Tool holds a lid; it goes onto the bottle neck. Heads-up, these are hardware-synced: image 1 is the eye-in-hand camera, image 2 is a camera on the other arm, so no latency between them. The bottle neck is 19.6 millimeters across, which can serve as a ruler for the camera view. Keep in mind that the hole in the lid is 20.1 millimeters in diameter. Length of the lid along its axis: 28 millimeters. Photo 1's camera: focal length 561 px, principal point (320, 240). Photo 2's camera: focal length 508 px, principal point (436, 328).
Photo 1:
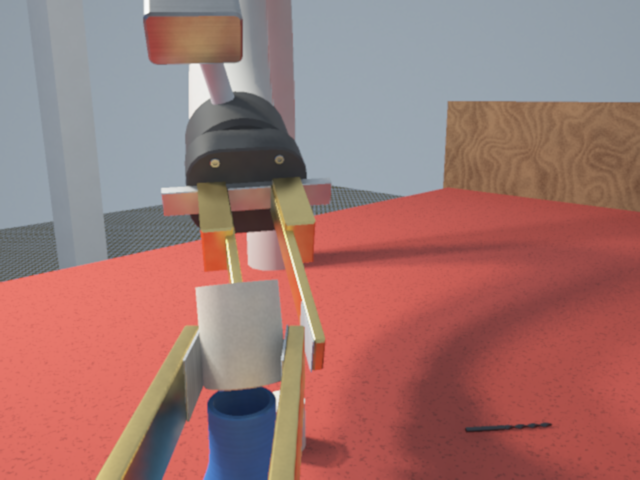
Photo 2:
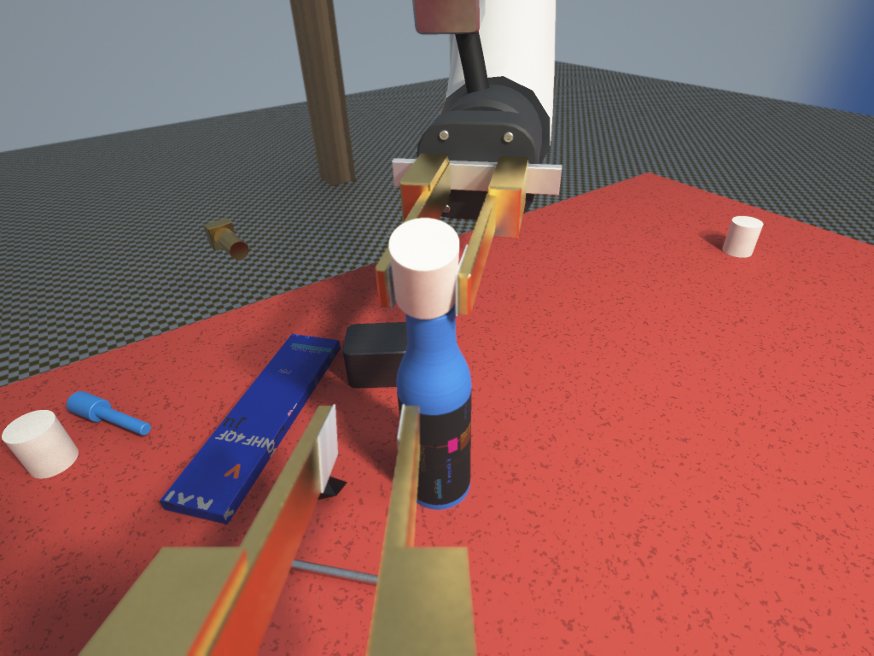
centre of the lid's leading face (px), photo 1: (246, 382)
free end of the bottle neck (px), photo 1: (241, 400)
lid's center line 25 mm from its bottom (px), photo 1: (238, 293)
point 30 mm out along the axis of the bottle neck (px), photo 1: (237, 301)
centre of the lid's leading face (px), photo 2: (425, 294)
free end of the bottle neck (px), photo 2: (430, 305)
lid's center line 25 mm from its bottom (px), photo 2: (424, 249)
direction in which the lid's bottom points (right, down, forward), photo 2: [0.00, 0.55, 0.84]
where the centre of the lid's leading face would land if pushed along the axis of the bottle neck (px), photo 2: (426, 305)
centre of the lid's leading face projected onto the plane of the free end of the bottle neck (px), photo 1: (246, 399)
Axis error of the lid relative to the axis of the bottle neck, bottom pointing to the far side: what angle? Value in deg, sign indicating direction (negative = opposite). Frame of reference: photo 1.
-20
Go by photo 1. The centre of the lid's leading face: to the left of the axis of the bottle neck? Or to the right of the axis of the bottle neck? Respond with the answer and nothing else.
right
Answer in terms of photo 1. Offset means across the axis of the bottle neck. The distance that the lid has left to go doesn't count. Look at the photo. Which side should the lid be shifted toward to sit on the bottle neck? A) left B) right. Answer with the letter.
A
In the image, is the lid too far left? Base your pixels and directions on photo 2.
Yes
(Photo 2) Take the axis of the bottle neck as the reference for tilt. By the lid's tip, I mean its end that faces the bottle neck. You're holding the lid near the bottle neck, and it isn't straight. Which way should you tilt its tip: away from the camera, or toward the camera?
toward
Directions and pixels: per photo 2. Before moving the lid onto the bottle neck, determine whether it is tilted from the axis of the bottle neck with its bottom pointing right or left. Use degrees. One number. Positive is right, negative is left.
-1
